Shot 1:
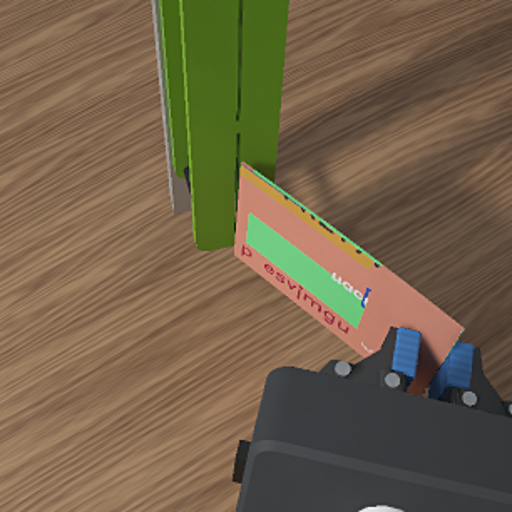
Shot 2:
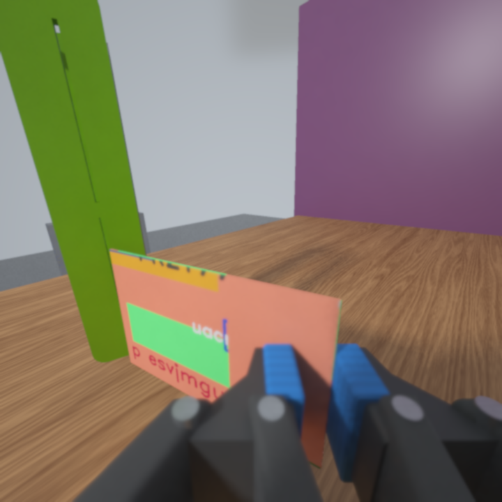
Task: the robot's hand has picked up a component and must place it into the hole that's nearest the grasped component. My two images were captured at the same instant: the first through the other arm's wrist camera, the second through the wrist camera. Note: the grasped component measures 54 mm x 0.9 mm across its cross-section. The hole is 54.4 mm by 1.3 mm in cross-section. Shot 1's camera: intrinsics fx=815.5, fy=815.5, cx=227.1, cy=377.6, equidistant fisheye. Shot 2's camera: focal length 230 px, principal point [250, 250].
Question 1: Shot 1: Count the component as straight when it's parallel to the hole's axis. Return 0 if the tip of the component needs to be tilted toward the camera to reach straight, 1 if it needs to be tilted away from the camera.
1
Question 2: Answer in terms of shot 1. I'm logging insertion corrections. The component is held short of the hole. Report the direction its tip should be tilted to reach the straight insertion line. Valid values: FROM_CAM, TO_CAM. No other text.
FROM_CAM
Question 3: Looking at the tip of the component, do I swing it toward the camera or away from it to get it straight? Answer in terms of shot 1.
Away
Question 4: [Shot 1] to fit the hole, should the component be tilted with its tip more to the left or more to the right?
right
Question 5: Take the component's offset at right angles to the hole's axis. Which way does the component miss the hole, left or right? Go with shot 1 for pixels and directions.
left
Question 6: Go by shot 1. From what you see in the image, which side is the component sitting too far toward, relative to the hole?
The left
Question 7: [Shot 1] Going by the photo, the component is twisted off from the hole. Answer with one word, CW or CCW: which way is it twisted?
CW
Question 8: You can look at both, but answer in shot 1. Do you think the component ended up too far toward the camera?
No
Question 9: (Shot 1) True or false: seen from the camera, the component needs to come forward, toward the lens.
True
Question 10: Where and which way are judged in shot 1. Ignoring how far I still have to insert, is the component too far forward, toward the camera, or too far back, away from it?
It's too far back.
